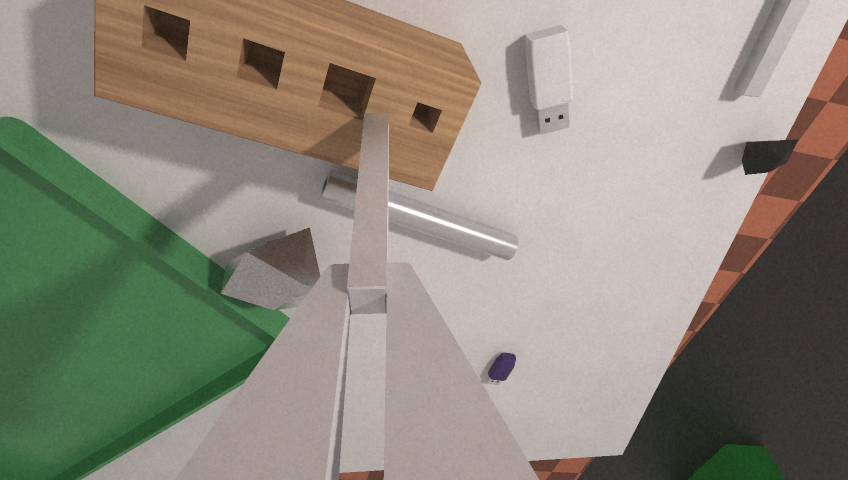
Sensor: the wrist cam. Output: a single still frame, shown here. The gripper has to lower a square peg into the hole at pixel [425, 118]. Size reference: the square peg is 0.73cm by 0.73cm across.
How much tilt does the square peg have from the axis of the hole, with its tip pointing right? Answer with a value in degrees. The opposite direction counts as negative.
2
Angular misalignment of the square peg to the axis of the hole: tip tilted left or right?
Right
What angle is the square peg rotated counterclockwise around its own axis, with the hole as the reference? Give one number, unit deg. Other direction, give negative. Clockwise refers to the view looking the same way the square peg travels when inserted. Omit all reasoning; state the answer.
21
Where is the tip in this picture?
(376, 123)
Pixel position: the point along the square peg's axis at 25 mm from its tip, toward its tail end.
(374, 164)
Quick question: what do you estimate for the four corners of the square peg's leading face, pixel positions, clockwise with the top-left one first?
(364, 112), (388, 112), (389, 134), (365, 134)
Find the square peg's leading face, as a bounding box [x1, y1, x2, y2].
[364, 112, 389, 134]
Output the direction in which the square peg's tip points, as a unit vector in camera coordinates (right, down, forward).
[-0.04, -0.62, 0.79]
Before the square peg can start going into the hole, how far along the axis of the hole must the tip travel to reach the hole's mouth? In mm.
1.6 mm
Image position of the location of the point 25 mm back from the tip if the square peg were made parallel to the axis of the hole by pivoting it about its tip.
(378, 162)
